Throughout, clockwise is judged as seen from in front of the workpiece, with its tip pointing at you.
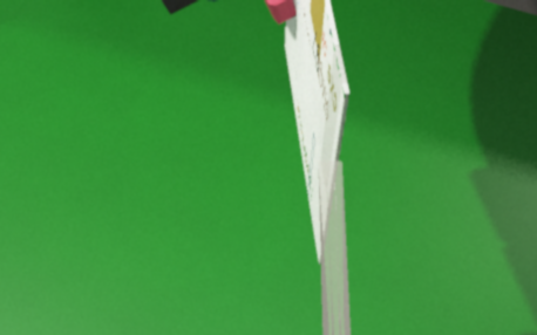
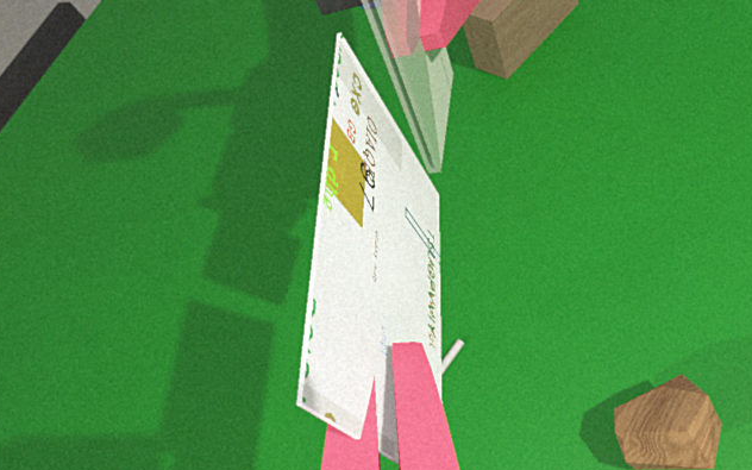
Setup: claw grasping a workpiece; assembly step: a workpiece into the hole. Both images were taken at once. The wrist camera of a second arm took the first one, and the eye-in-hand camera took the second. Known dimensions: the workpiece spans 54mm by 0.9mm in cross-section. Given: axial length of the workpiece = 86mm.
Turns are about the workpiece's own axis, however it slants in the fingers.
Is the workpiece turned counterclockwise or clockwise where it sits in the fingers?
clockwise

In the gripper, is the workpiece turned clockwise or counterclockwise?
clockwise
